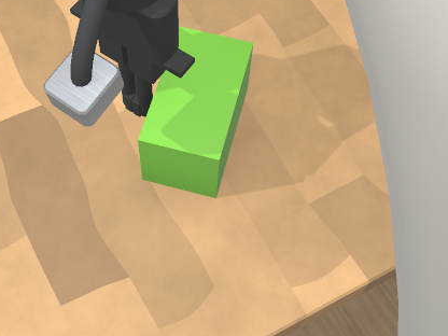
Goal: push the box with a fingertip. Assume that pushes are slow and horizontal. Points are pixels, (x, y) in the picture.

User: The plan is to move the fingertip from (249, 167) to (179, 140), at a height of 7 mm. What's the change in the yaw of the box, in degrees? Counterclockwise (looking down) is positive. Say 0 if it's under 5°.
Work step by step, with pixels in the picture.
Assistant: In the picture, it goes mostly left.
The center of mass is at (197, 112). Projected to the push's height, it's at (196, 128).
The push's line passes below the center of mass.
Pushing left, below the center of mass, turns it clockwise.
Answer: -40
